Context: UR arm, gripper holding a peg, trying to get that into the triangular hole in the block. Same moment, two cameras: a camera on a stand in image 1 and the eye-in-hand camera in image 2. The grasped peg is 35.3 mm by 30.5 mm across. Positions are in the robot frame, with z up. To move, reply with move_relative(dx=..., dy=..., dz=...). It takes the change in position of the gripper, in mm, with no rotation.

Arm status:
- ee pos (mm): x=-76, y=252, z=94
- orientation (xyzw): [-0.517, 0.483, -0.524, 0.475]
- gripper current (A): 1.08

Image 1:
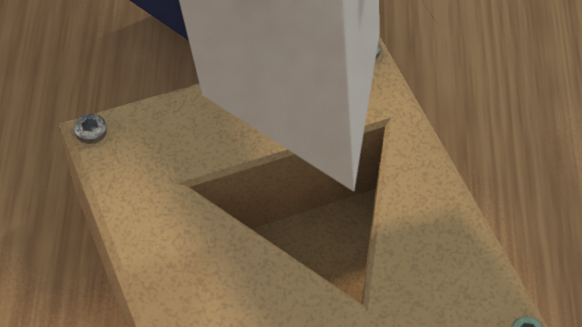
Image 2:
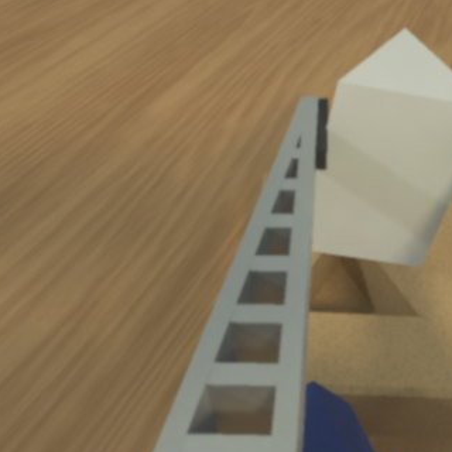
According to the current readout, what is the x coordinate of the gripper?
-76
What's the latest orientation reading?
[-0.517, 0.483, -0.524, 0.475]
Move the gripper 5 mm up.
move_relative(dx=0, dy=0, dz=5)
